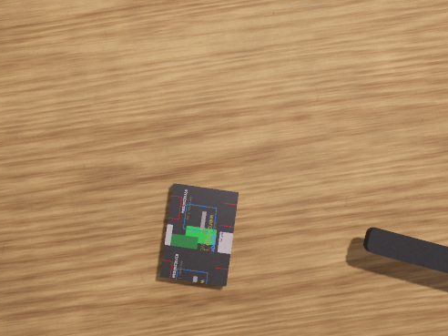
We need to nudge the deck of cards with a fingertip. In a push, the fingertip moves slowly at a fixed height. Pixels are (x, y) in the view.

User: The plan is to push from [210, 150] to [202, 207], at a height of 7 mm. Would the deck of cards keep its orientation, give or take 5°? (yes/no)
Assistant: yes
